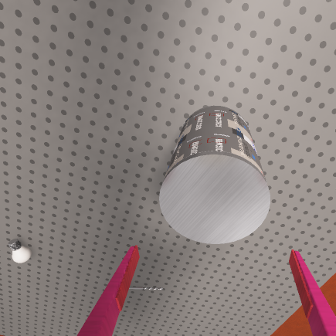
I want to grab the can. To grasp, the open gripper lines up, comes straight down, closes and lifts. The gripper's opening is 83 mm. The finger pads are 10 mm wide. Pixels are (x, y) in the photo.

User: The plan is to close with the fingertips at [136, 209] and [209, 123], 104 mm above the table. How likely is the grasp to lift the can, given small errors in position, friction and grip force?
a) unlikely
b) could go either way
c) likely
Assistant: a
